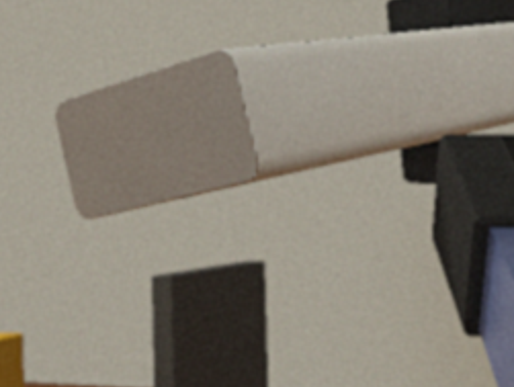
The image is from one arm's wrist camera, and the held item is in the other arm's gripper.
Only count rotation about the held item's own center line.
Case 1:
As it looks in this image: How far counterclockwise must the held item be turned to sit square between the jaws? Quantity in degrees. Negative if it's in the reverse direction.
-10
